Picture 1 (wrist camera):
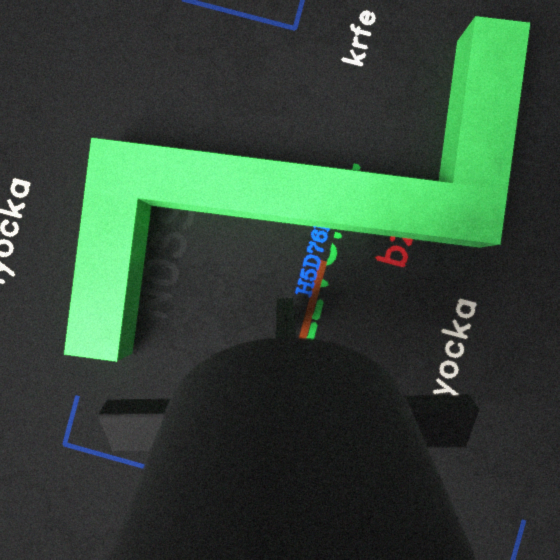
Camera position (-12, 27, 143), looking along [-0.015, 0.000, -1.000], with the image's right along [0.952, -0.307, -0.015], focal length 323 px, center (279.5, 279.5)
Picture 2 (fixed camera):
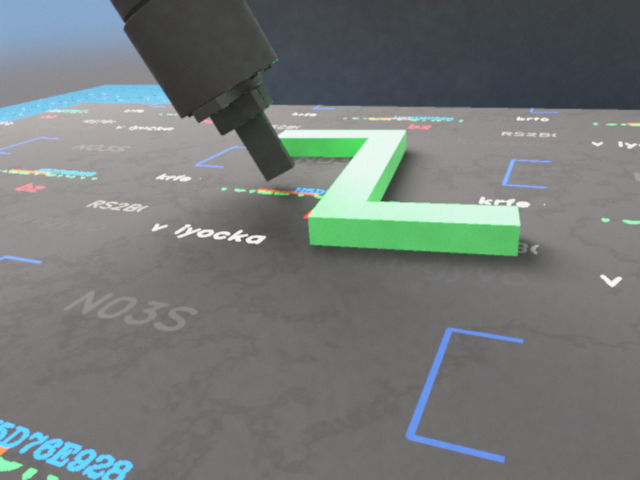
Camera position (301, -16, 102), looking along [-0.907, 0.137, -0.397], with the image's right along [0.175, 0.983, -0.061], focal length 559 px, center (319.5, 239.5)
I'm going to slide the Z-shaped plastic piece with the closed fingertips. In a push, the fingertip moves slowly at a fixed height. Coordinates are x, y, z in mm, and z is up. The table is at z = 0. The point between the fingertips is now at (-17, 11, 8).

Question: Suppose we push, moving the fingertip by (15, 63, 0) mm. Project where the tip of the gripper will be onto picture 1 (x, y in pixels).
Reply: (274, 163)

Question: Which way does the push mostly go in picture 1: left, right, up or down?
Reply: up

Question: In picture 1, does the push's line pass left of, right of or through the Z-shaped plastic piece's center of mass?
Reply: Left of it

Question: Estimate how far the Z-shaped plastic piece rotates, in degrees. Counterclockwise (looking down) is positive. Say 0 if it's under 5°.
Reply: -8

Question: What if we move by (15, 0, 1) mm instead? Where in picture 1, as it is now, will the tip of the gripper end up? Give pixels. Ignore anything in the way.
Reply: (320, 306)

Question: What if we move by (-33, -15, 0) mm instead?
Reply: (221, 376)
